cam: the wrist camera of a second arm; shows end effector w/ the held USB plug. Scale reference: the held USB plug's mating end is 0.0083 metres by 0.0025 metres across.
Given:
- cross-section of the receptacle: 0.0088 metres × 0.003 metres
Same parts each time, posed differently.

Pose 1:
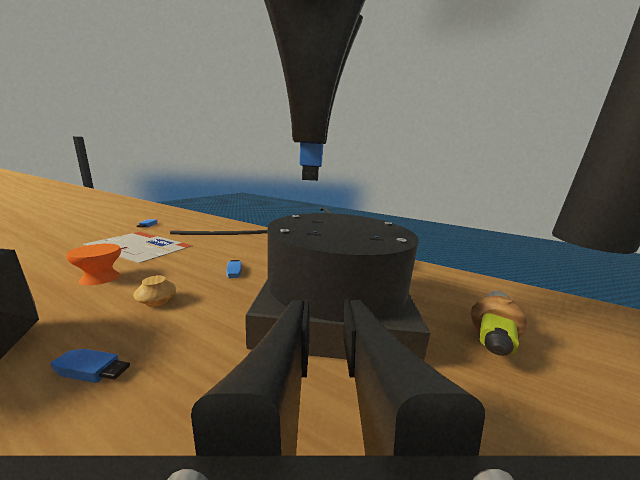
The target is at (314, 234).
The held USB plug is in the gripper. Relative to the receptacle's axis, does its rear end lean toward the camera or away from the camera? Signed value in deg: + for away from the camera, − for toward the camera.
6
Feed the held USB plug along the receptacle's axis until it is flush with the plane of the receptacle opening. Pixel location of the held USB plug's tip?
(307, 233)
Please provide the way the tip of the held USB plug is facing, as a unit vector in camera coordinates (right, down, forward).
[-0.07, 0.98, 0.20]

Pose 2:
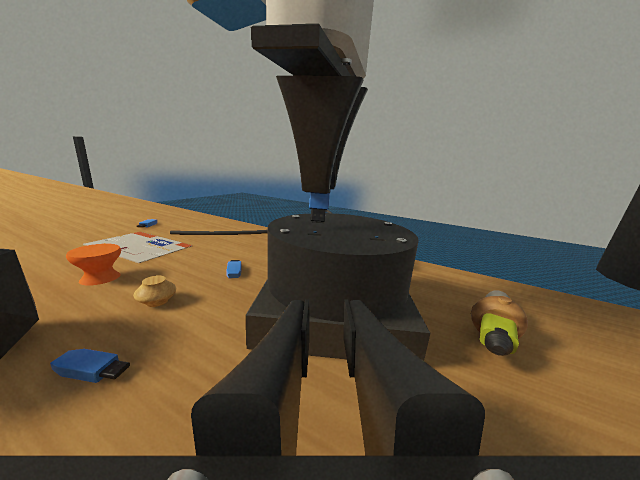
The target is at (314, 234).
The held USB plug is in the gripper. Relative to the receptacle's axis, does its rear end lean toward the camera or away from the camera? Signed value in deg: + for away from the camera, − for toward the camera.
20
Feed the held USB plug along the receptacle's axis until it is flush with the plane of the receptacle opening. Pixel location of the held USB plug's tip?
(317, 228)
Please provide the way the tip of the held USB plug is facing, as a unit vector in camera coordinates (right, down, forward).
[-0.09, 1.00, -0.04]

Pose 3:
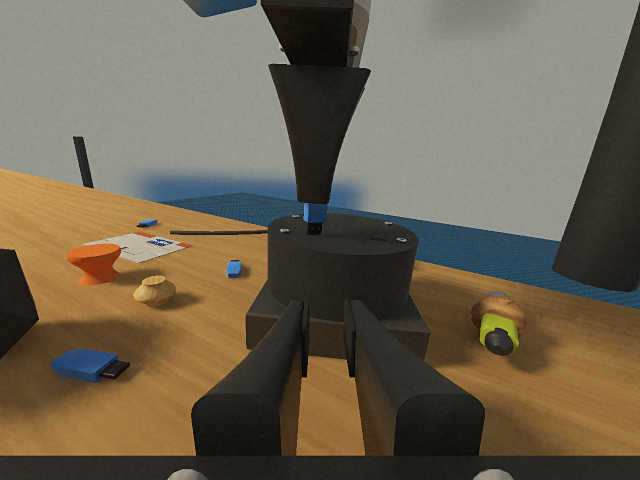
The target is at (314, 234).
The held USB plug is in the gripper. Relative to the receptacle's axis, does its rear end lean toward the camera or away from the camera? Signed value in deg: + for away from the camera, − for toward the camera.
0
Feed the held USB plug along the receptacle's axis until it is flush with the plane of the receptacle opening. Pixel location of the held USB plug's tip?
(314, 235)
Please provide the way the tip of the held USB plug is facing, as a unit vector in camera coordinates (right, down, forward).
[-0.06, 0.95, 0.30]

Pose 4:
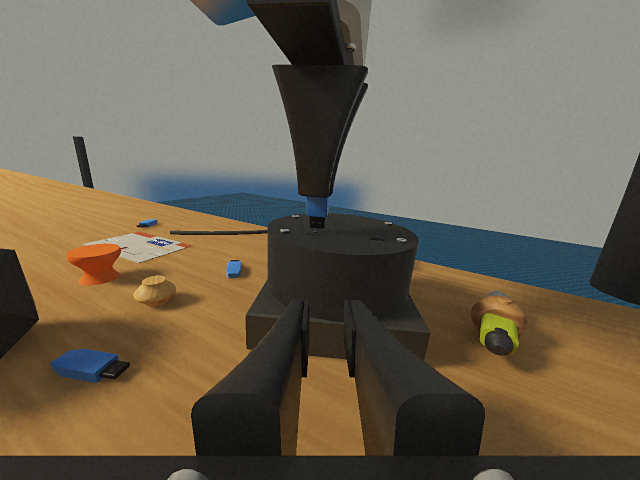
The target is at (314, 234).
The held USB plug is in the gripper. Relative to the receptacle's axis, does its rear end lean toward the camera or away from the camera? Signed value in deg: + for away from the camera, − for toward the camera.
-4
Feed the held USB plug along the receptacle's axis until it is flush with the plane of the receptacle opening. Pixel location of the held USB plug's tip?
(316, 232)
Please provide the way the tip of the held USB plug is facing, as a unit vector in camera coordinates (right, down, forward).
[-0.03, 0.93, 0.38]

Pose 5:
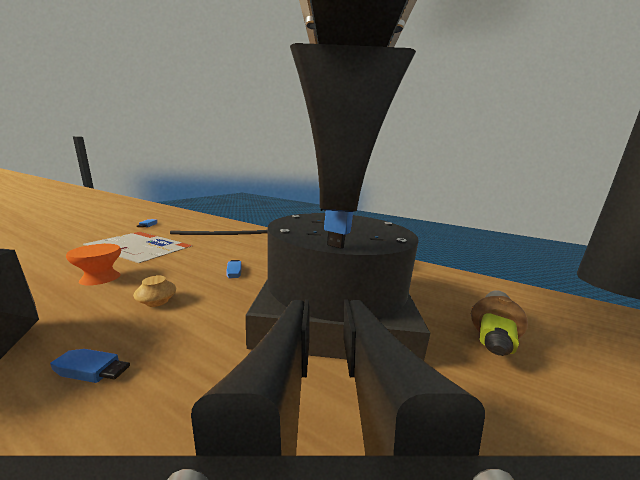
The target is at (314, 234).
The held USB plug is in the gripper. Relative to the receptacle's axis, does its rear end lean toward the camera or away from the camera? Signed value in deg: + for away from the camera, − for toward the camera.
3
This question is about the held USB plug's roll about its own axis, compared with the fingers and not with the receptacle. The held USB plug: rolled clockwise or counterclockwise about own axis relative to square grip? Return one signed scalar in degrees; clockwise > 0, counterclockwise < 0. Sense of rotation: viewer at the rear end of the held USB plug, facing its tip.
25
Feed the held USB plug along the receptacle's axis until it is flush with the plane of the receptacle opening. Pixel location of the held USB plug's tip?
(334, 248)
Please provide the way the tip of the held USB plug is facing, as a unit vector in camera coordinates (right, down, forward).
[-0.10, 0.96, 0.25]

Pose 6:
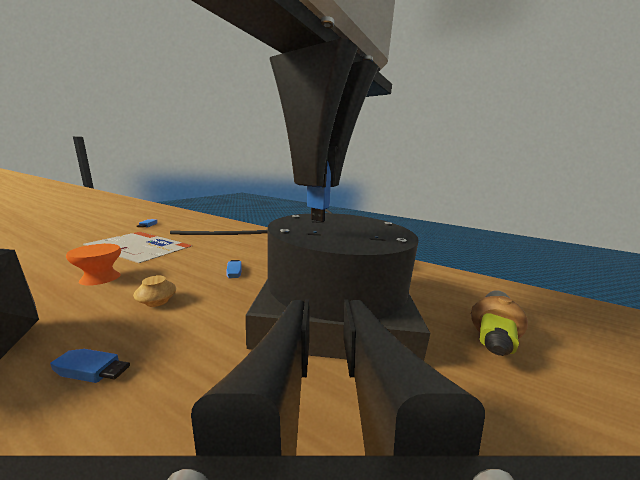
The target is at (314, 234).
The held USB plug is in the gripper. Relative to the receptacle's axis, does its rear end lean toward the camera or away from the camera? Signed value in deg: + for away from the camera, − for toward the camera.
-3
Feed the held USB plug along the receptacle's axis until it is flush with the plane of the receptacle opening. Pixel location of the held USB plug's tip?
(316, 234)
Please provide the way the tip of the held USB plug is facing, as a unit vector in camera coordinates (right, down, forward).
[-0.03, 0.94, 0.35]

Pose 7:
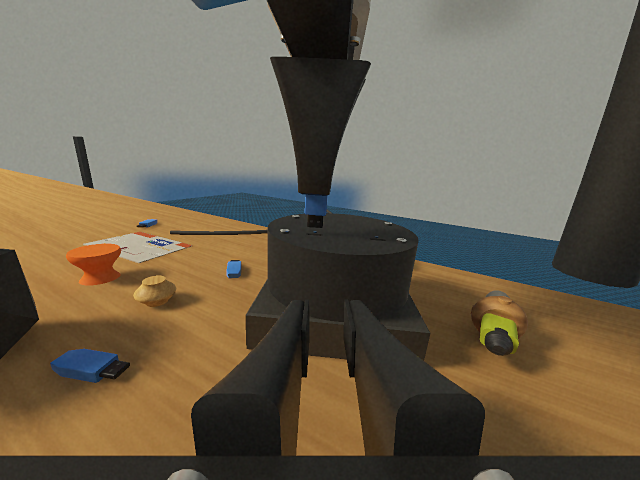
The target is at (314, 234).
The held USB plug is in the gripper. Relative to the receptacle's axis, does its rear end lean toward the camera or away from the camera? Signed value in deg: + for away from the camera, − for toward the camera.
0
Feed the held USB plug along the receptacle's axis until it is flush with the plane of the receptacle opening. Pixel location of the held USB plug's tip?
(314, 234)
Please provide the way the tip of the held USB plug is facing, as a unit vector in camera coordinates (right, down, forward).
[-0.06, 0.95, 0.30]

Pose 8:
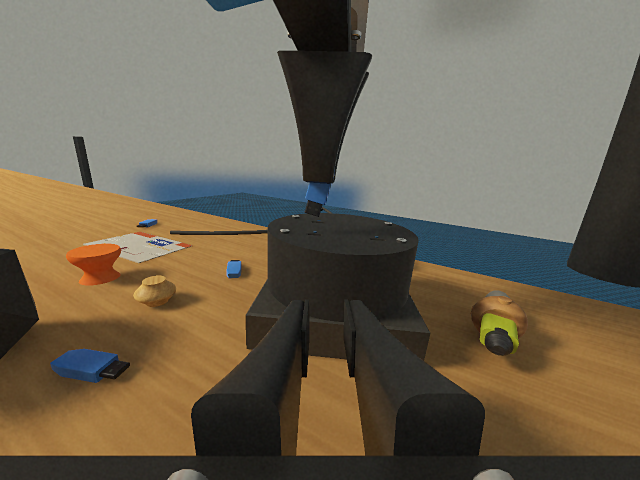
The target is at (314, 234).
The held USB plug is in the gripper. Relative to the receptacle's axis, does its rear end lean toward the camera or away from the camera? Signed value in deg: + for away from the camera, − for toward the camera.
11
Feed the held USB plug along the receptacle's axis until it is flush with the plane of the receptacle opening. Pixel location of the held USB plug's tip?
(310, 232)
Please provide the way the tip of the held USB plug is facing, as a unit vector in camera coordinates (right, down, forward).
[-0.28, 0.95, 0.11]
